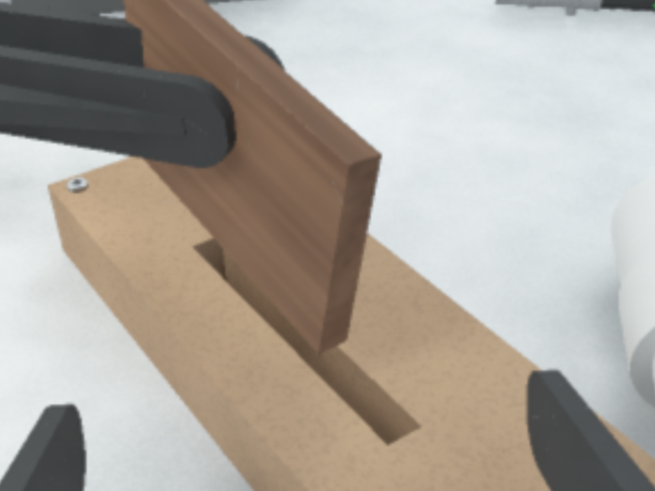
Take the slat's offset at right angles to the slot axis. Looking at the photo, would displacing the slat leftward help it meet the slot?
No

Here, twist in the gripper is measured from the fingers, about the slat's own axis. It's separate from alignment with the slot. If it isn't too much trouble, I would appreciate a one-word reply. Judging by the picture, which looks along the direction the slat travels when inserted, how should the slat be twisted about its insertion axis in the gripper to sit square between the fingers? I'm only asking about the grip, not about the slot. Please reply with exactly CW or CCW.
CCW

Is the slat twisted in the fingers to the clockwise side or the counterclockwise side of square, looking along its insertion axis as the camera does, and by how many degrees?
the clockwise side, 27.3 degrees

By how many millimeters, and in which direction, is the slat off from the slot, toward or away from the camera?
11 mm away from the camera

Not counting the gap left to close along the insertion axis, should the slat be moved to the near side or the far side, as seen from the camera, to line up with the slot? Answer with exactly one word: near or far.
near

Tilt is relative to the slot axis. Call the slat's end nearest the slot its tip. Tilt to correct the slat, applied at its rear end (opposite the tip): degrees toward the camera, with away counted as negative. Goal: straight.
-6.0°

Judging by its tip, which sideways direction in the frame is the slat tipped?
Left

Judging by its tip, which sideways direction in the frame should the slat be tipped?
Right

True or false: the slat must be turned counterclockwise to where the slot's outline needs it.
False

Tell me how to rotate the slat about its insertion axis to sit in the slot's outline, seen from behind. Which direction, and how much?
Clockwise, 1.8 degrees
